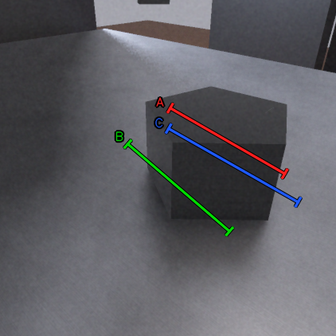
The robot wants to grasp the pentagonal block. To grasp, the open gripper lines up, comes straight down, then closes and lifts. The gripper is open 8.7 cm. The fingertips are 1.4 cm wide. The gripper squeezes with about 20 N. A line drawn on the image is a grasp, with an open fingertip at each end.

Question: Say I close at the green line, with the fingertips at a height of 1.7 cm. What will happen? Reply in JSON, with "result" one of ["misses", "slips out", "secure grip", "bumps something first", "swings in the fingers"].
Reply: {"result": "slips out"}
